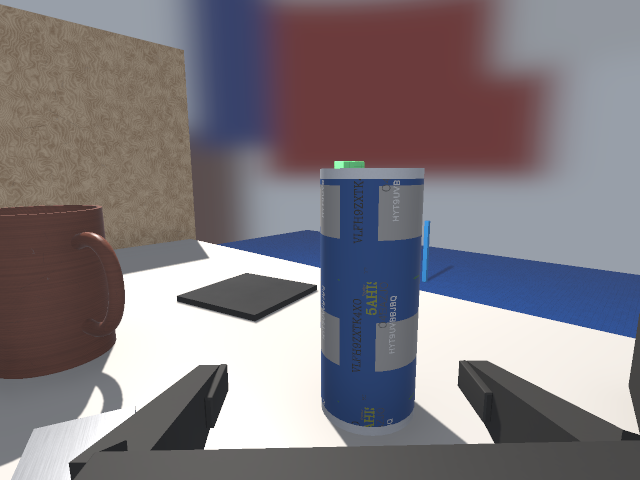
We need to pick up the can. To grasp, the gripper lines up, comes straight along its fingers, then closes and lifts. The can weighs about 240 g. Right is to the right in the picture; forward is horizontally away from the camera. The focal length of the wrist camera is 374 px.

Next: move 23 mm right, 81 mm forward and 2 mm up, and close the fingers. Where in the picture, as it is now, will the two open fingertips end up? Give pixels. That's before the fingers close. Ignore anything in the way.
[308, 291] and [446, 290]

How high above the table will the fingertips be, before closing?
69 mm

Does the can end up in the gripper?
Yes
